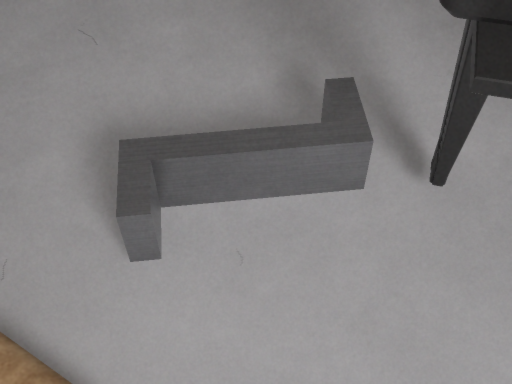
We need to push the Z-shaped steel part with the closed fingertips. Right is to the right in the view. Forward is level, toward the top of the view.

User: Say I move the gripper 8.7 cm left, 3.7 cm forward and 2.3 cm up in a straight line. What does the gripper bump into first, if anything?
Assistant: The Z-shaped steel part
